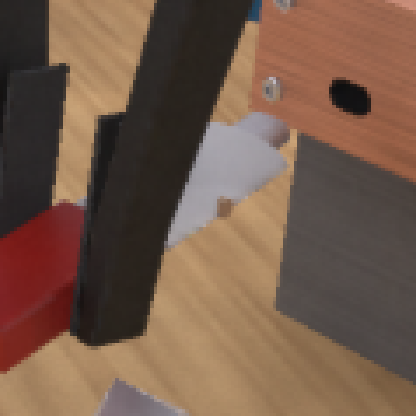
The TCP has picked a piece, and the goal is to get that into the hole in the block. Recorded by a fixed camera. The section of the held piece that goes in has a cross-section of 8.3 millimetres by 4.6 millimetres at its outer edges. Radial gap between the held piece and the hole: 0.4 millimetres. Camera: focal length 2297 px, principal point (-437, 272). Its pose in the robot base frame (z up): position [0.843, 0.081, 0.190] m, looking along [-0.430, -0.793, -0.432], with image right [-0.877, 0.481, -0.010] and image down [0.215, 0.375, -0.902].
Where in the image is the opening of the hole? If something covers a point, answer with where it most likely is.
(349, 97)
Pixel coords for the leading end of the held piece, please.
(270, 127)
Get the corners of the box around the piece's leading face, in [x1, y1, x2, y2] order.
[250, 111, 290, 142]
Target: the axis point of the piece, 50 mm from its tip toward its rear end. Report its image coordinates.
(52, 272)
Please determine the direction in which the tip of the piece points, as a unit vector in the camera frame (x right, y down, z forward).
[0.79, -0.47, 0.40]
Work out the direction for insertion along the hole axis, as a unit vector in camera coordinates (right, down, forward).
[0.88, -0.22, 0.43]
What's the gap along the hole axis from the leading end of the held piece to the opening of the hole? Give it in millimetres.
17.4 mm
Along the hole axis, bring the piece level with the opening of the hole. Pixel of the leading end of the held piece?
(349, 107)
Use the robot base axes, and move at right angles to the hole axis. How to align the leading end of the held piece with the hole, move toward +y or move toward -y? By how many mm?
-y, 0.1 mm
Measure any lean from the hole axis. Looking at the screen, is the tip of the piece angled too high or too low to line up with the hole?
Too high
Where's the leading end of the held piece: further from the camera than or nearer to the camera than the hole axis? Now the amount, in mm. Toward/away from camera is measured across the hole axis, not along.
Further, 0.7 mm
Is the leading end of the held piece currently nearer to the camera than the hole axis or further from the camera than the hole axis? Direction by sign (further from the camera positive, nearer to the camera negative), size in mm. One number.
+0.7
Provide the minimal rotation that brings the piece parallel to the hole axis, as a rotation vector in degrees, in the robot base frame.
[0, -14, -7]
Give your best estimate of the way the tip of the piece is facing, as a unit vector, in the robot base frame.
[-0.96, -0.11, 0.24]
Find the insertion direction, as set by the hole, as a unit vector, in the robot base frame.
[-1.00, 0.00, 0.00]
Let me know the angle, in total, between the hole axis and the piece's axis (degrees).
15.4°
